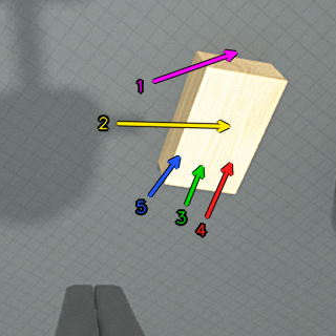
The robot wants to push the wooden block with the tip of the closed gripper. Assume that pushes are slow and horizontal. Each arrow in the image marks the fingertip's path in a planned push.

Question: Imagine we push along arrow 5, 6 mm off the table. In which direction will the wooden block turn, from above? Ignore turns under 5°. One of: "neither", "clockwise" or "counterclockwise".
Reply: neither
